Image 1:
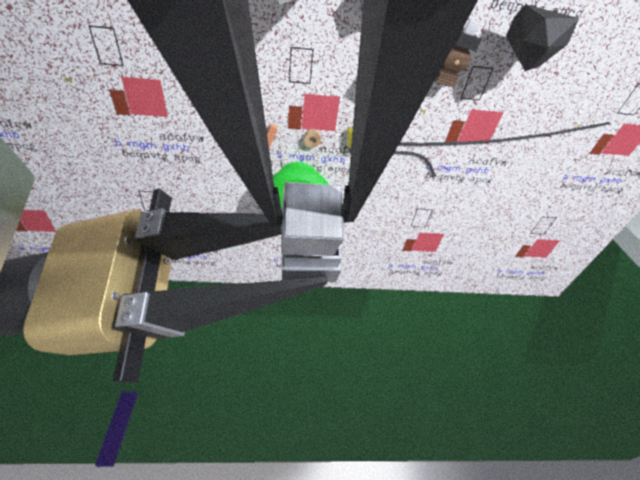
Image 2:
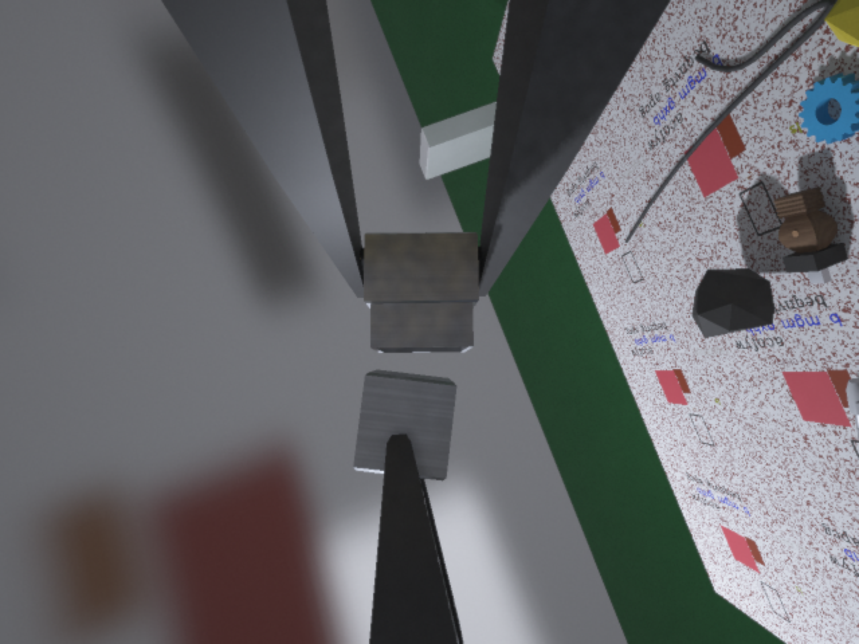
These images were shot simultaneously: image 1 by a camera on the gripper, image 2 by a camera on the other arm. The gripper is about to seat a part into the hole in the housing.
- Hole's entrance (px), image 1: (313, 232)
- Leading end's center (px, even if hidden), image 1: (307, 231)
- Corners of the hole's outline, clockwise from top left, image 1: (288, 210), (336, 211), (339, 256), (287, 255)
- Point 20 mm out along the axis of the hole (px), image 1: (316, 211)
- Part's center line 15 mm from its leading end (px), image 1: (311, 218)
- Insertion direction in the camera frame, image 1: [-0.09, 0.43, 0.90]
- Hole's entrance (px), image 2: (422, 350)
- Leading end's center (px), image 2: (412, 375)
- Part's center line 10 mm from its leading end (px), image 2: (407, 411)
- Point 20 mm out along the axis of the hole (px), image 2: (423, 421)
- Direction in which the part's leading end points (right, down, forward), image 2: [0.12, -0.99, 0.07]
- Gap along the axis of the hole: 7 mm
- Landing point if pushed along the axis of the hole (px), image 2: (412, 349)
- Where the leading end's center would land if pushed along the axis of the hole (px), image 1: (306, 237)
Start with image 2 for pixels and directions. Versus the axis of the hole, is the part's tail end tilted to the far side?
Yes
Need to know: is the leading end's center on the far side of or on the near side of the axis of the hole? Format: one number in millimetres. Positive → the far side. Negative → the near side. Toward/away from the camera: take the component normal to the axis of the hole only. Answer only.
-3
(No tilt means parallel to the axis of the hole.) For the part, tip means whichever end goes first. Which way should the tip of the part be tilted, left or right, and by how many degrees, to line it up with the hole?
Left, 7.5 degrees
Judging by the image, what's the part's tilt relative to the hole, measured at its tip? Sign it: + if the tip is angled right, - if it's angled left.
7.5°
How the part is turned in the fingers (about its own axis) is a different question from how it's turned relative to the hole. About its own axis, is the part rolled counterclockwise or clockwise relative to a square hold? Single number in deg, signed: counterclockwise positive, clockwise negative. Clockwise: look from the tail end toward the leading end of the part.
-1.5
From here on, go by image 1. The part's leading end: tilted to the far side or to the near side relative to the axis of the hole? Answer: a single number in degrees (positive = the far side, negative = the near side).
+7.0
